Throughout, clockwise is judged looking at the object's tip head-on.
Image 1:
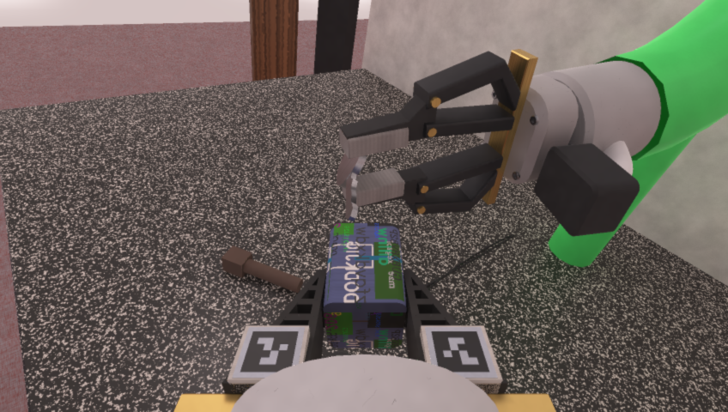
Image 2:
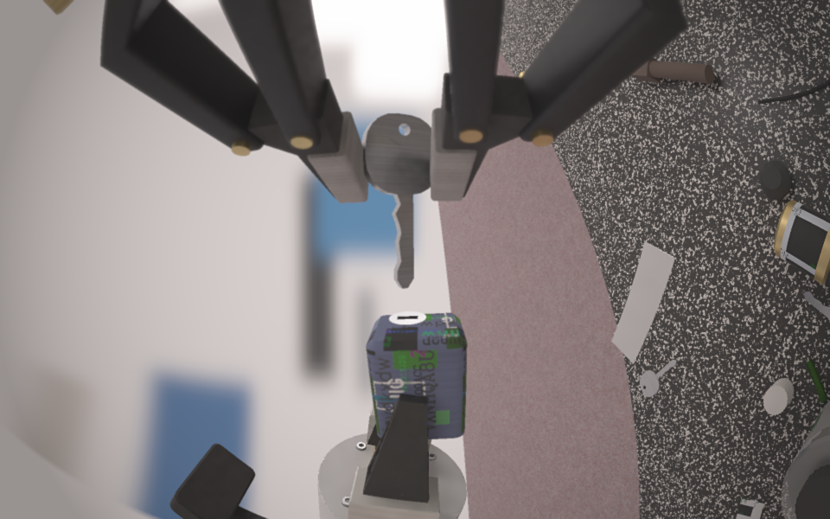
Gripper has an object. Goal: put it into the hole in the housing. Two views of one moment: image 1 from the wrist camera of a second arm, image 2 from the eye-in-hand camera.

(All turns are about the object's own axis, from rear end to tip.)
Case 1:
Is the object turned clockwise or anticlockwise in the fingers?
clockwise
